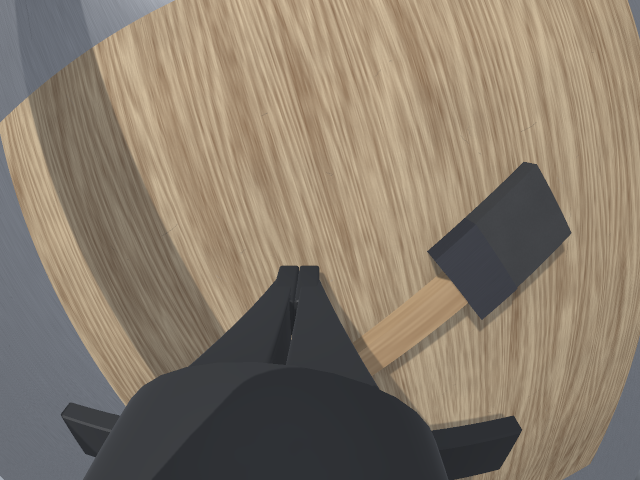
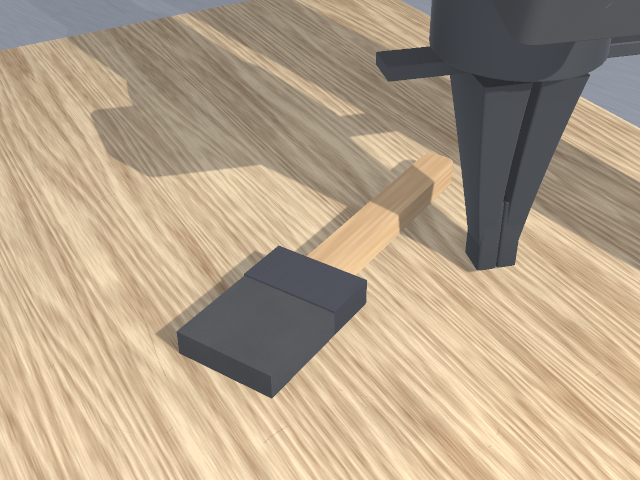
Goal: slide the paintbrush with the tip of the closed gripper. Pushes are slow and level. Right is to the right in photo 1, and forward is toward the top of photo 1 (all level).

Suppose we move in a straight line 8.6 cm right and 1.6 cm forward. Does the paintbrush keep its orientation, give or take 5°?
No.
